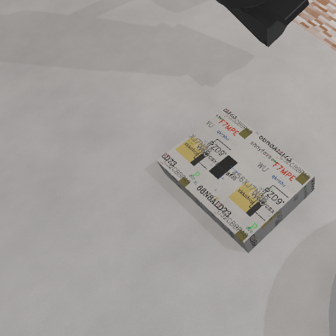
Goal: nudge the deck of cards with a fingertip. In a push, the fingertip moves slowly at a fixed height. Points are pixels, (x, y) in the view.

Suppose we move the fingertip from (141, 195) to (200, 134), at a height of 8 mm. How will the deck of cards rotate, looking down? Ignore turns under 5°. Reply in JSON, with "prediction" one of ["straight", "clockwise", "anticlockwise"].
{"prediction": "clockwise"}
